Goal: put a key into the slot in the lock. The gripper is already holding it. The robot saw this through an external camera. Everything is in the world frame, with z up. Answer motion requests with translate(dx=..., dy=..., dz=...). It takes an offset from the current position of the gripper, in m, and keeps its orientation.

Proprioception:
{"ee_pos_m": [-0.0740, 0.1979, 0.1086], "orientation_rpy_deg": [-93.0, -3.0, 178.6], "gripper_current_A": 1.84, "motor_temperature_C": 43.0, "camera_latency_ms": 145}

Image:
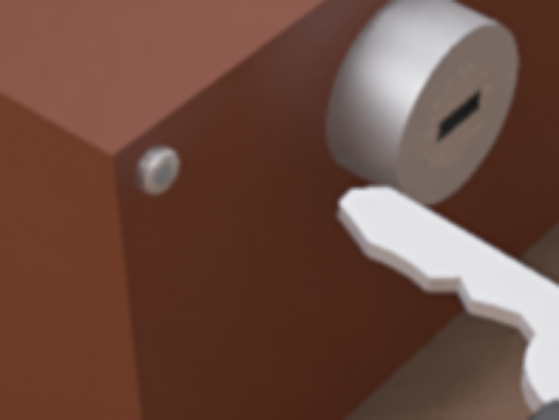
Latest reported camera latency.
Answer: 145 ms
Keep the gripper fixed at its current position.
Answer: translate(dx=0.0000, dy=0.0000, dz=0.0000)
